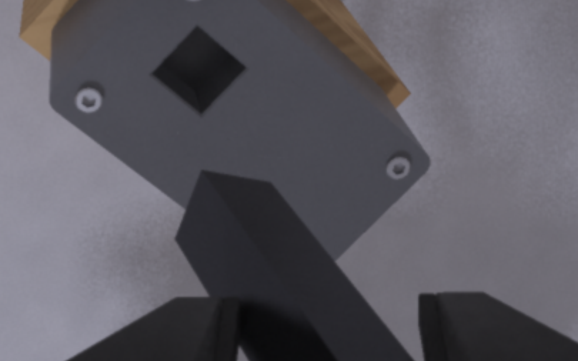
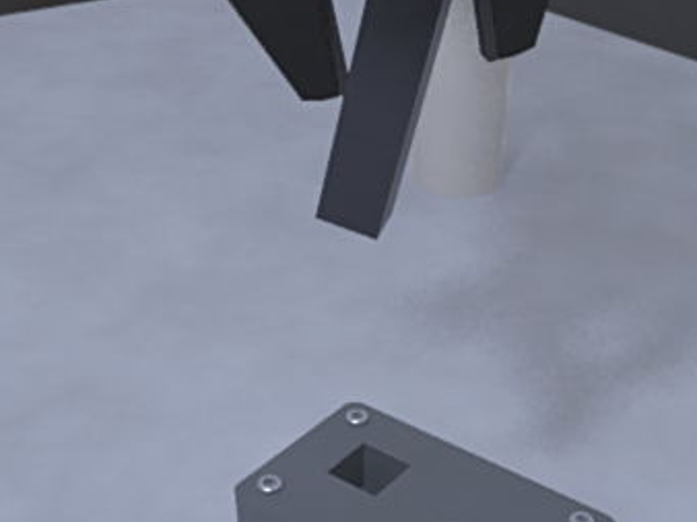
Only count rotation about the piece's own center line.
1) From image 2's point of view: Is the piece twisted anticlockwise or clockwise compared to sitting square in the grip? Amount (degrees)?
Clockwise, 25°
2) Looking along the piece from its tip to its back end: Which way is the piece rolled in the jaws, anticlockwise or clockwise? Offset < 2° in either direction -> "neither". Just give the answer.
Anticlockwise
